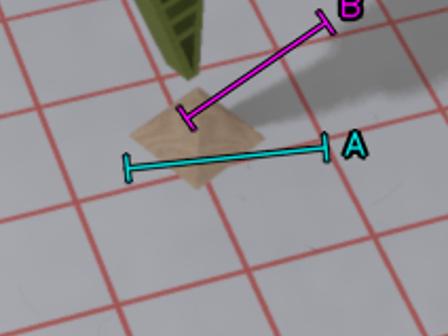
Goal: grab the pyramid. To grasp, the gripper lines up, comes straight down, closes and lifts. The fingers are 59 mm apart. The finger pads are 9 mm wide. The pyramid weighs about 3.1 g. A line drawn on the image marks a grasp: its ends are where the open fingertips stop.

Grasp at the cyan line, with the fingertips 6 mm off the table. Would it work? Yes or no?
No
